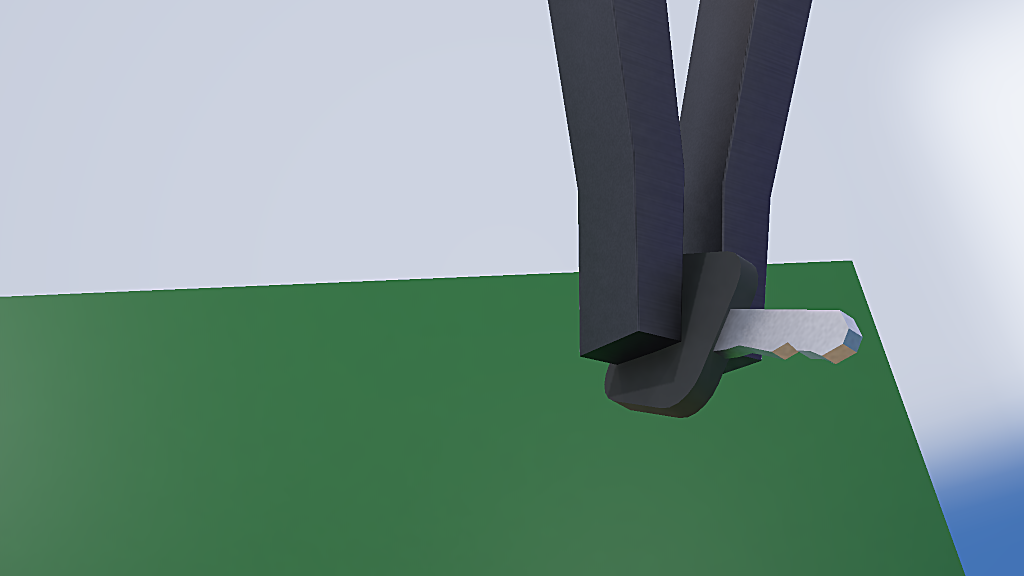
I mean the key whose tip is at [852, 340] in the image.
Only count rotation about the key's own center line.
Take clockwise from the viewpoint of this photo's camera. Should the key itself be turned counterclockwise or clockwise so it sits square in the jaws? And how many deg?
counterclockwise, 15 degrees
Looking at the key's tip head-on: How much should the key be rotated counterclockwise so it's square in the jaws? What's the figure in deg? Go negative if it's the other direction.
15
